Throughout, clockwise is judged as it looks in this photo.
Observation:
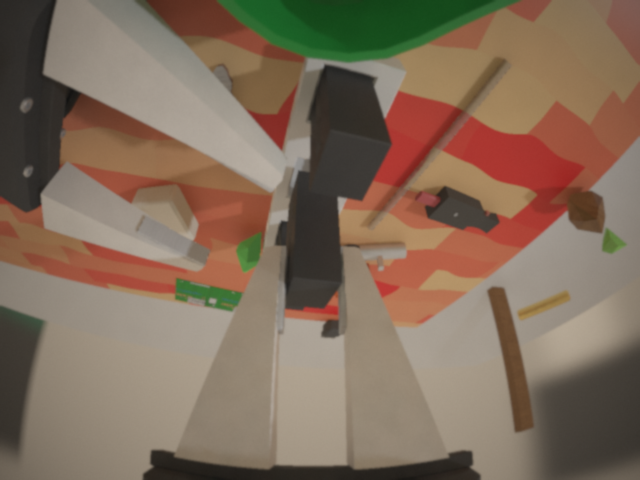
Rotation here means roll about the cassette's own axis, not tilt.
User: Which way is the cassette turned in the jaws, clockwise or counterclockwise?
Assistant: Clockwise

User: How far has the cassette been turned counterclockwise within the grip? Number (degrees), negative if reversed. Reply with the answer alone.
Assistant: -13
